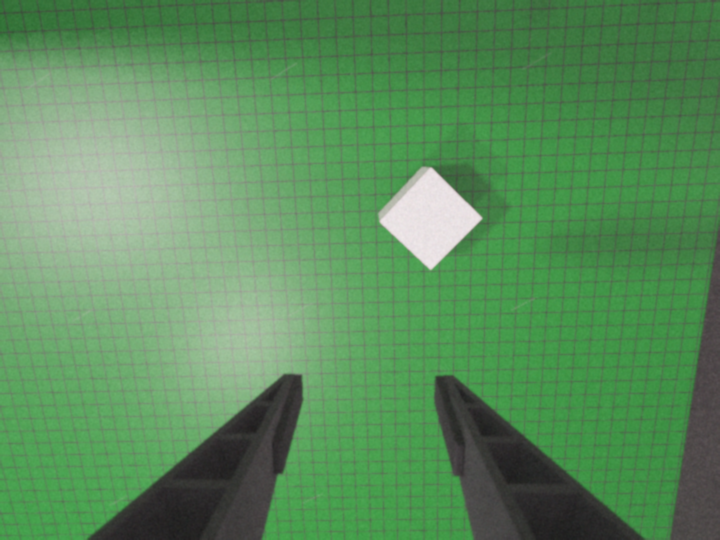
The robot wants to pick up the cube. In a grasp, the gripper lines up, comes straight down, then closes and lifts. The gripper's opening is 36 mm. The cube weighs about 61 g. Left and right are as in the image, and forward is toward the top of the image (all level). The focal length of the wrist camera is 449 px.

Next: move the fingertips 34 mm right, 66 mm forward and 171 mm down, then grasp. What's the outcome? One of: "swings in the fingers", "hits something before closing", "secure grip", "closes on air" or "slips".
closes on air

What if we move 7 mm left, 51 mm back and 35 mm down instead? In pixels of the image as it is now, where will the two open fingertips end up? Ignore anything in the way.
[300, 463] and [396, 464]

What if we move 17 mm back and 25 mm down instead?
[315, 396] and [421, 397]

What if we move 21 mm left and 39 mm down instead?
[260, 333] and [360, 334]

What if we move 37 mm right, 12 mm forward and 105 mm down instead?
[407, 261] and [480, 262]

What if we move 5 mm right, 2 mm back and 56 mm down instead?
[336, 323] and [427, 324]

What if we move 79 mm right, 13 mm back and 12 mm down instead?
[568, 408] and [688, 409]

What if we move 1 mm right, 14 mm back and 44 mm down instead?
[322, 363] and [417, 364]

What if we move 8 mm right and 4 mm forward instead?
[330, 373] and [462, 374]
